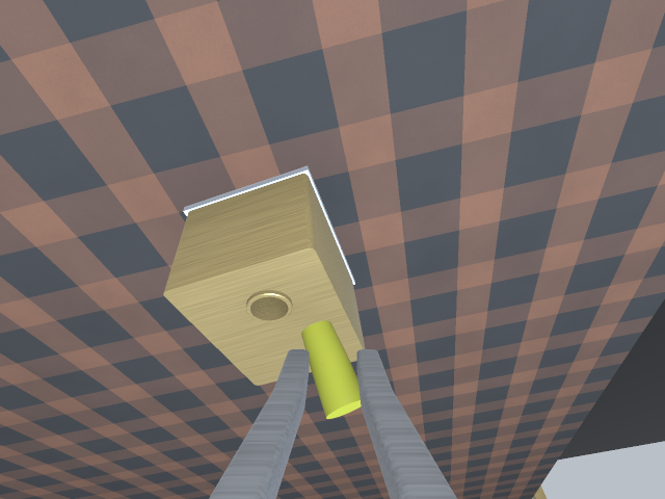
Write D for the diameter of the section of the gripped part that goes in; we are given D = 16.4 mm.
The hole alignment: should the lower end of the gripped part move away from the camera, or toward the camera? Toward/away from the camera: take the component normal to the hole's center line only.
toward
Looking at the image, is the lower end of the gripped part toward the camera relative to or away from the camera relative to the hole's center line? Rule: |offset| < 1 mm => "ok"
away
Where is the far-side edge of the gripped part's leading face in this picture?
(315, 335)
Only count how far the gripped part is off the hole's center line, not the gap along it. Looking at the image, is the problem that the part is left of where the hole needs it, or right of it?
It's right of it.
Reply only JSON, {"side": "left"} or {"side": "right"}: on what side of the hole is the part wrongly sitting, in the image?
{"side": "right"}
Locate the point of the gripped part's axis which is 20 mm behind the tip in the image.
(332, 371)
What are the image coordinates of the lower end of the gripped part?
(316, 329)
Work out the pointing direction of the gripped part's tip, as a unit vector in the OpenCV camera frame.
[-0.36, -0.77, 0.52]
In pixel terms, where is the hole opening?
(269, 309)
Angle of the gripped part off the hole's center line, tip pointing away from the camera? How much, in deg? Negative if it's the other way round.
-11.3
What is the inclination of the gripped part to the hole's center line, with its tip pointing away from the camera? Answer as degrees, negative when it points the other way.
-11.3
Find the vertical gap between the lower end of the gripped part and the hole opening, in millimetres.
8.7 mm
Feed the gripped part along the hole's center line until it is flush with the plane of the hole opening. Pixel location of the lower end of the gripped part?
(315, 313)
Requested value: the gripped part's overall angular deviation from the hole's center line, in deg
19.6°
